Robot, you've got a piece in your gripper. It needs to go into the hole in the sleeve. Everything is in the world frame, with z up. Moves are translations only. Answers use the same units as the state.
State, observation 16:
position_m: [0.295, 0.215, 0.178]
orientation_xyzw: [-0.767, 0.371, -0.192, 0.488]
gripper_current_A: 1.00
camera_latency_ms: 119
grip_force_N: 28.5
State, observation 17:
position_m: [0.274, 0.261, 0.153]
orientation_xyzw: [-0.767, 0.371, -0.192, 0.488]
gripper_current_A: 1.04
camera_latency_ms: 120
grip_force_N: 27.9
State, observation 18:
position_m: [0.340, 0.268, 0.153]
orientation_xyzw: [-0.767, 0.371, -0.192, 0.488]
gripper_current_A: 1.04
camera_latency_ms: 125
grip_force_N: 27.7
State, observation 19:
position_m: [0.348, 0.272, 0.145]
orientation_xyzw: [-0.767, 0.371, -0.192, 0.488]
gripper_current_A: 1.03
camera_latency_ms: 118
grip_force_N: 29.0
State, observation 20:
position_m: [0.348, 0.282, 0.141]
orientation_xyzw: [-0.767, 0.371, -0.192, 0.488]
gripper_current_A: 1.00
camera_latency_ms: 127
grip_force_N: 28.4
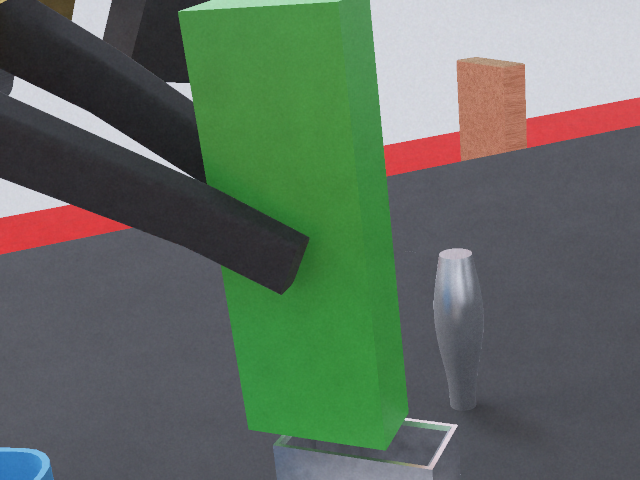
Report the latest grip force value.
28.4 N

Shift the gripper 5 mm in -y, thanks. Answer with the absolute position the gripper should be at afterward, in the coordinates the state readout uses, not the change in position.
[0.348, 0.277, 0.141]

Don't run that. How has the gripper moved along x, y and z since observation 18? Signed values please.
[0.008, 0.014, -0.012]
